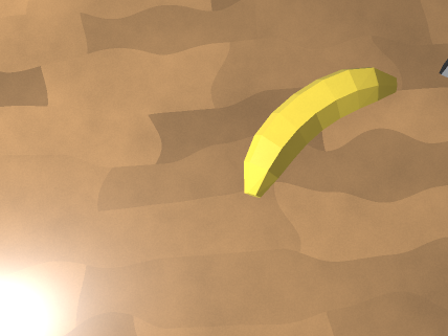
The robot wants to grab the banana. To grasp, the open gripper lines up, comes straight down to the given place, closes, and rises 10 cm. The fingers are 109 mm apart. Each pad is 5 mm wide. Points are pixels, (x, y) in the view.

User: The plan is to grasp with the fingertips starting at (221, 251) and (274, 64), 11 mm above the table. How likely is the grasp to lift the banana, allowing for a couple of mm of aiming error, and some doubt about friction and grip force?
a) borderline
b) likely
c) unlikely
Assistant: c
